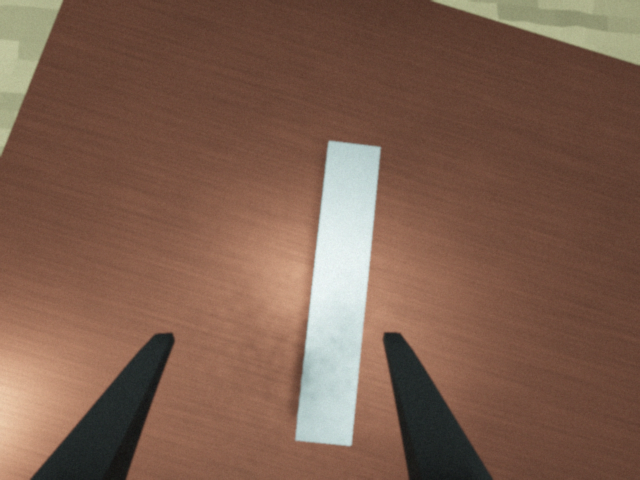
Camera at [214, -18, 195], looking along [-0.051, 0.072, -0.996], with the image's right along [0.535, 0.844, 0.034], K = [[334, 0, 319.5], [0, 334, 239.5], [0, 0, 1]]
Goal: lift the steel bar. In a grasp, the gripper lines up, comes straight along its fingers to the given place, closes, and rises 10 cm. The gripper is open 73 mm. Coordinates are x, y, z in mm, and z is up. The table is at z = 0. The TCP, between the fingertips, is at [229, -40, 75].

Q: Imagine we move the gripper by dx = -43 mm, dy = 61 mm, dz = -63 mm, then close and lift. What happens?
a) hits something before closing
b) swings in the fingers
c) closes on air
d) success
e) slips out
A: b

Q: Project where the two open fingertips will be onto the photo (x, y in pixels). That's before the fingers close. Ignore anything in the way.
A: [275, 185] and [405, 186]

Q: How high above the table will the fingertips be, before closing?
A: 12 mm
